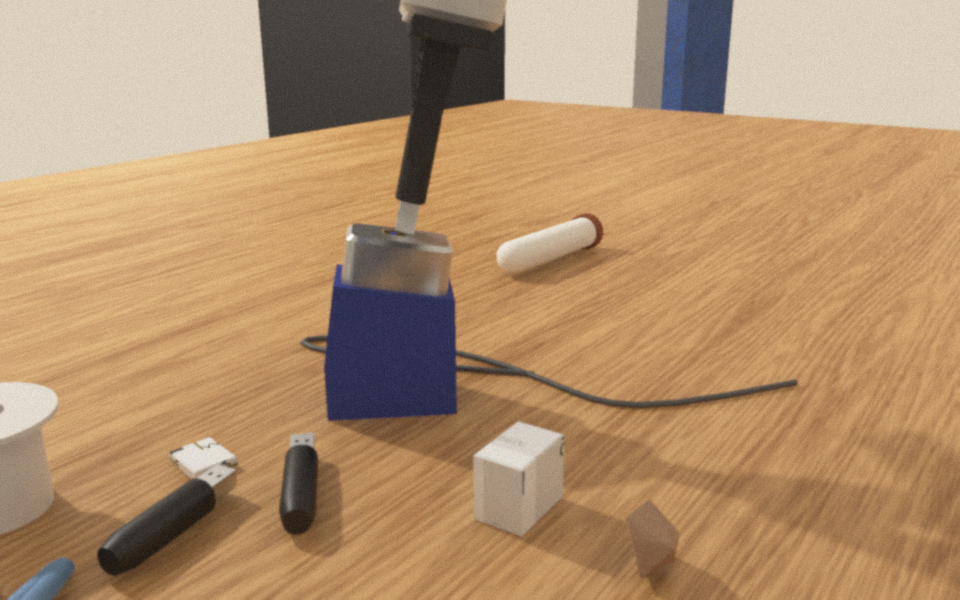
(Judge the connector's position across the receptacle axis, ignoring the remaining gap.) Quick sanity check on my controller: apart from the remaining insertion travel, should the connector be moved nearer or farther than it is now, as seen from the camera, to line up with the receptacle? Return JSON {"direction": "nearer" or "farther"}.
{"direction": "nearer"}
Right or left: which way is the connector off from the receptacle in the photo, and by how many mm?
Right, 3.9 mm
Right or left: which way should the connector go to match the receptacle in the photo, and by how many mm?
Left, 3.9 mm
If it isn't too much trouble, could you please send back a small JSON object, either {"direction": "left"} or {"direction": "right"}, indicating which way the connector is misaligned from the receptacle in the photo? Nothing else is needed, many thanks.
{"direction": "right"}
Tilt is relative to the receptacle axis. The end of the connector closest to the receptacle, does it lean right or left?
It leans left.
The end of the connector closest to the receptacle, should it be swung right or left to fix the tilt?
It should be swung right.
